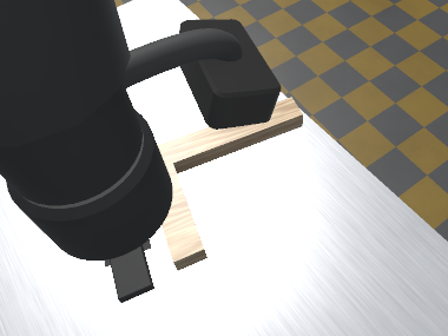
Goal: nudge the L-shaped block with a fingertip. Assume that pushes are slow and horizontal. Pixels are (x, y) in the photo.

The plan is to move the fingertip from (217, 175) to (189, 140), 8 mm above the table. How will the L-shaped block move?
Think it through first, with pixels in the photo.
In the photo, it goes mostly up.
The center of mass is at (208, 163).
The push's line passes through the center of mass.
Pushing up, through the center of mass, slides it with almost no turn.
Answer: It slides along with almost no turn.
